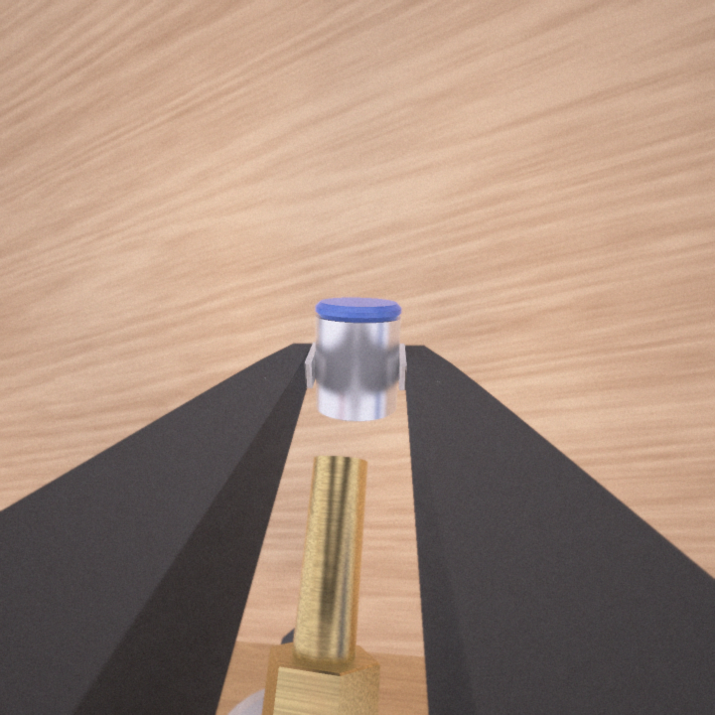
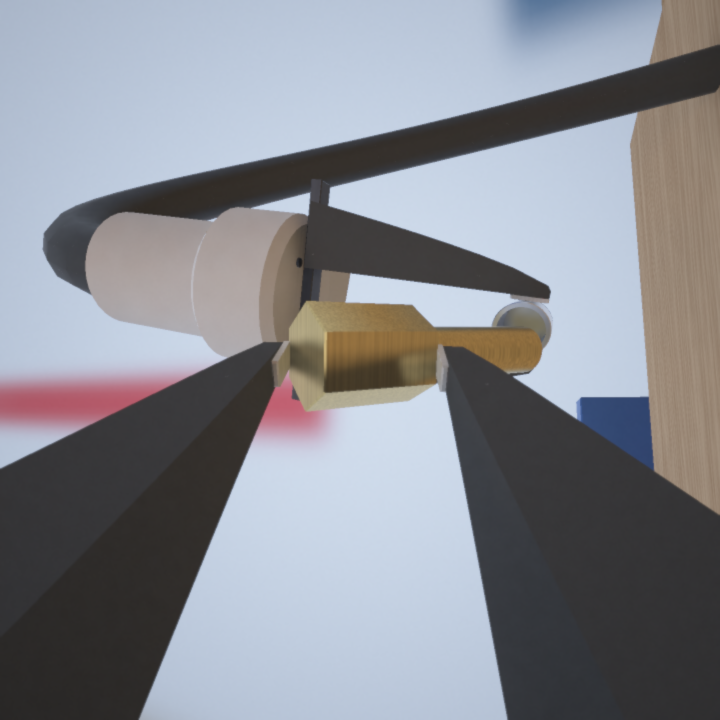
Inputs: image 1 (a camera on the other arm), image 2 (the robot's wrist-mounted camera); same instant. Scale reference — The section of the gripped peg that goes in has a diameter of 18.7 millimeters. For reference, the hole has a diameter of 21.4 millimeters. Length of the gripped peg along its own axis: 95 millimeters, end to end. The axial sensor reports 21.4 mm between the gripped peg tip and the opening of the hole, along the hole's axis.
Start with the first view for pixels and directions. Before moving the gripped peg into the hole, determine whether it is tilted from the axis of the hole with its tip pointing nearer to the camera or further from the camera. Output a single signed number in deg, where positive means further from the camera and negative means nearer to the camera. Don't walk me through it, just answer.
36
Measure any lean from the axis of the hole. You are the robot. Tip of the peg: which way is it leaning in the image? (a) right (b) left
a
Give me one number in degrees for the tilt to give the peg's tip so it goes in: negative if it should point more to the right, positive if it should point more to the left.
+4°
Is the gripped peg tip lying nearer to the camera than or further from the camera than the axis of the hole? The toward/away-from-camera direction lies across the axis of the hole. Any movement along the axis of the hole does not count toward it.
further
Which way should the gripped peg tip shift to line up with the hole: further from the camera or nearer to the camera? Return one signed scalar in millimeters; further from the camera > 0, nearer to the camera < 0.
-4
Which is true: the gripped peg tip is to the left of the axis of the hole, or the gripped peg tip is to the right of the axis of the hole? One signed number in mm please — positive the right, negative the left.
-5
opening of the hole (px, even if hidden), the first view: (356, 406)
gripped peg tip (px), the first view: (340, 460)
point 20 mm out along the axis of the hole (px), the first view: (354, 462)
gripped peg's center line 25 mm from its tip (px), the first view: (333, 539)
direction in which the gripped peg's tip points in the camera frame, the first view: [0.07, -0.93, 0.36]
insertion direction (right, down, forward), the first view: [0.02, -0.97, -0.25]
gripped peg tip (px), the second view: (522, 349)
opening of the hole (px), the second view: (520, 330)
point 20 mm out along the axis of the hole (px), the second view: (516, 335)
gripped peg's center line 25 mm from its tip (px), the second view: (477, 351)
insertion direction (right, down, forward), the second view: [0.43, -0.17, 0.89]
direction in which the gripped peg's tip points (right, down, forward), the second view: [0.87, -0.04, 0.48]
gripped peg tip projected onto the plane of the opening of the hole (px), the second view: (526, 342)
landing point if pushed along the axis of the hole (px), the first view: (341, 401)
